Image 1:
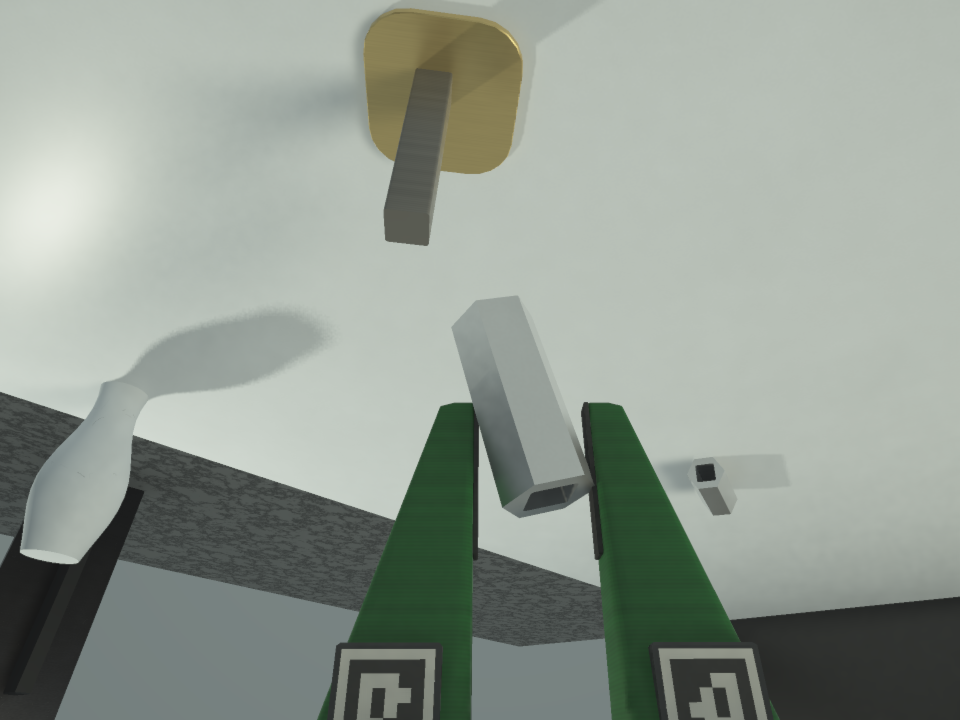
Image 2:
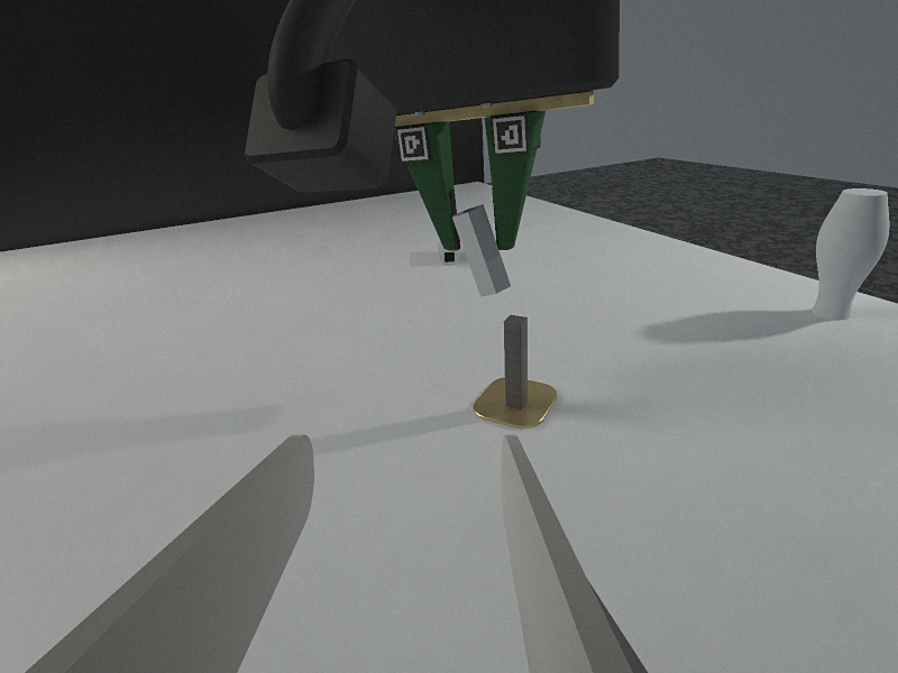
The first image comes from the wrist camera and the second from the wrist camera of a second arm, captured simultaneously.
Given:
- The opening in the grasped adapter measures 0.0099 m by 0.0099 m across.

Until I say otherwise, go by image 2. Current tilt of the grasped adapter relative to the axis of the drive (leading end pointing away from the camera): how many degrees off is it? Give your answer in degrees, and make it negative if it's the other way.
-6
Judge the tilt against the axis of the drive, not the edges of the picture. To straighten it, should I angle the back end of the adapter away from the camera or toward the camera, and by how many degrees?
Toward the camera, 6 degrees
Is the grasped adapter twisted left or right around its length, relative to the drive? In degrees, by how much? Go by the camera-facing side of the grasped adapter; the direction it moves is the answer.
Left, 2°
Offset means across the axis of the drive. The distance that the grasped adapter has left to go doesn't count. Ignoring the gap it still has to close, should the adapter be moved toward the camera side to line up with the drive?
Yes
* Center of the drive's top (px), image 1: (406, 228)
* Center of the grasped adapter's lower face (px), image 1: (491, 320)
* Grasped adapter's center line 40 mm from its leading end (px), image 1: (542, 474)
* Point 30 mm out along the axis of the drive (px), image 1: (384, 344)
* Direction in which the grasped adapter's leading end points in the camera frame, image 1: [-0.25, -0.81, 0.53]
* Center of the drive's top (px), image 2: (515, 319)
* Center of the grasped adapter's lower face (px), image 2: (495, 289)
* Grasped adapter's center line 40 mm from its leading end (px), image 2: (471, 220)
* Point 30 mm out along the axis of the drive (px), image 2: (515, 262)
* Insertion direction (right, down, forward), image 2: [0.06, 0.90, 0.44]
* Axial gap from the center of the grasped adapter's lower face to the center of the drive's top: 6 mm
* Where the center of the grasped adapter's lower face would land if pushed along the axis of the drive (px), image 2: (495, 299)
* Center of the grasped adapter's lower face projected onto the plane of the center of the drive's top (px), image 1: (493, 301)
